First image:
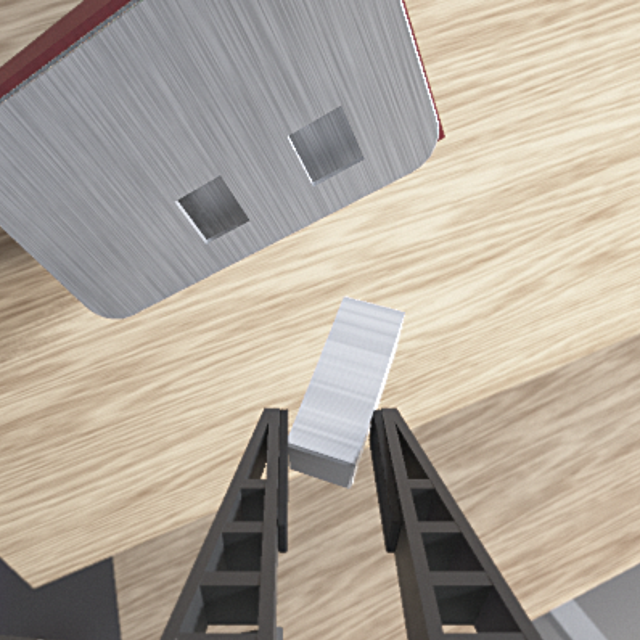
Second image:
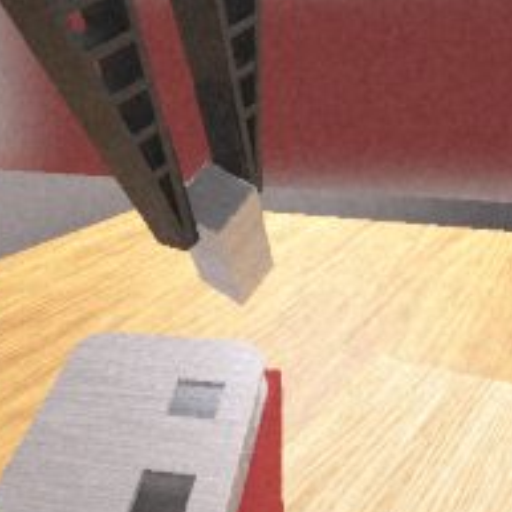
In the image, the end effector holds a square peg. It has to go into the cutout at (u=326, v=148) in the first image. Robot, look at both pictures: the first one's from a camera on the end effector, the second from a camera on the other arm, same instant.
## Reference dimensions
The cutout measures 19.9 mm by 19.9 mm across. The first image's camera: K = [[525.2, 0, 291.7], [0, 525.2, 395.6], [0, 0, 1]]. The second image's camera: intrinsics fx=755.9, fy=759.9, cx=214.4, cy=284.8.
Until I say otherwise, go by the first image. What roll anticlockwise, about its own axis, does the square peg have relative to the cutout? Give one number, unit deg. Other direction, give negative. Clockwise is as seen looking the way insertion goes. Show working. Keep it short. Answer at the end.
Across its tip, its midline runs from [345, 314] to [398, 328]
Matched to the cutout, that would run from [347, 322] to [397, 319]
So it's rolled about 28° clockwise
So: -28

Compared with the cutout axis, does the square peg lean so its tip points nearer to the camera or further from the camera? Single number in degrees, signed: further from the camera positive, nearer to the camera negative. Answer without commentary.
-8

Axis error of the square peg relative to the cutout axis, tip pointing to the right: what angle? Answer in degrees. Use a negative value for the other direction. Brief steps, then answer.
Tip at [371, 321]
30 mm back along its center line: [340, 408]
If it were straight, that would be at [390, 396]
The difference has a component of 52.2 px to the left
At about 3.88 px/mm, that's 52.2 / 3.88 = 13.5 mm
Its back end leans asin(13.5 / 30) = 27° that way, so its tip points to the right
So: 27

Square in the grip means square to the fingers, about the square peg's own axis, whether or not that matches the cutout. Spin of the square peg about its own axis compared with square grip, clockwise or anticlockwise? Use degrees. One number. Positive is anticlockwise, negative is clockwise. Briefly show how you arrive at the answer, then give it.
Across its tip, its midline runs from [345, 314] to [398, 328]
Square in the fingers, that would run from [345, 313] to [398, 328]
So it's rolled about 2° anticlockwise
So: 2

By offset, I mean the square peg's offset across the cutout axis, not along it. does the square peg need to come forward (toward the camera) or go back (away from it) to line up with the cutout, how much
forward, 24.5 mm

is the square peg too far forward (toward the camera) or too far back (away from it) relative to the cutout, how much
too far back, 24.5 mm

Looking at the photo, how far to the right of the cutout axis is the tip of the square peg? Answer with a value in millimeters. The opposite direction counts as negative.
0.6
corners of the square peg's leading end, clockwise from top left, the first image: [347, 296], [402, 311], [394, 343], [344, 329]
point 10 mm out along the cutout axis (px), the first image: [329, 160]
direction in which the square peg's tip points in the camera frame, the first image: [0.34, -0.84, 0.43]
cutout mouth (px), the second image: [195, 398]
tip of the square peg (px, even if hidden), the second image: [237, 274]
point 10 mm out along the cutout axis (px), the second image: [192, 380]
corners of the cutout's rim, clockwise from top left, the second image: [178, 379], [225, 383], [214, 419], [164, 414]
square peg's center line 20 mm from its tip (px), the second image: [228, 244]
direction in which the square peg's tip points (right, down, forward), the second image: [0.17, 0.43, 0.88]
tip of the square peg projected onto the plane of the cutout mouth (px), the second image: [253, 412]
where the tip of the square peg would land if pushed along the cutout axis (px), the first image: [344, 211]

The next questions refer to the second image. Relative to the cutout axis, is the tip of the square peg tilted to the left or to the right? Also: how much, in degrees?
7° right

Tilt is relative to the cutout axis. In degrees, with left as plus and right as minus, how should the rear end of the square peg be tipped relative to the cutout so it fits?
-7°

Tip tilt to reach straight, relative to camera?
27° toward the camera.

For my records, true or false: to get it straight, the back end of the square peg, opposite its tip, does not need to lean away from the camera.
False
